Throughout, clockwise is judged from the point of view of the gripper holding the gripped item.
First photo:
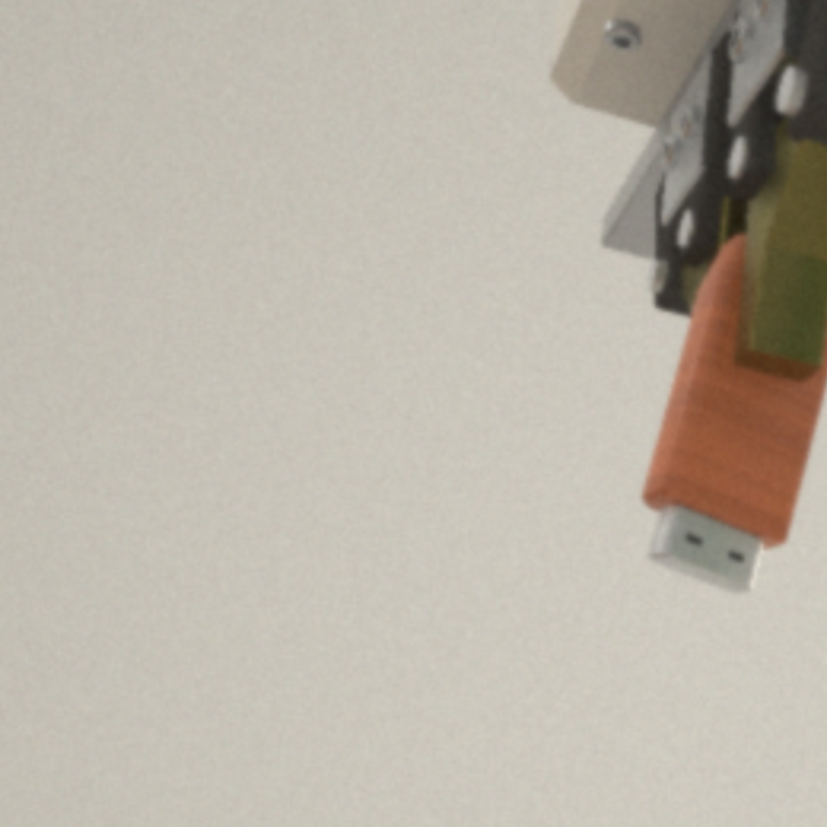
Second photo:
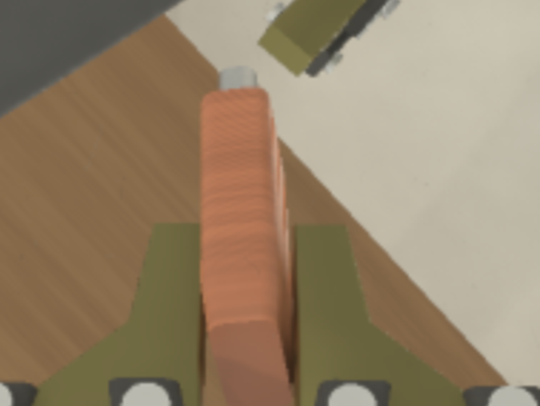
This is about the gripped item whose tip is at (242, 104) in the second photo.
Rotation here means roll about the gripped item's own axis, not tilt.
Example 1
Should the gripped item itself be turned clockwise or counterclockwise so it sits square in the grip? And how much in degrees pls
clockwise, 8°
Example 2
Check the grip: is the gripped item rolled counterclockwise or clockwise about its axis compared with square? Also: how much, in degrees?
counterclockwise, 8°
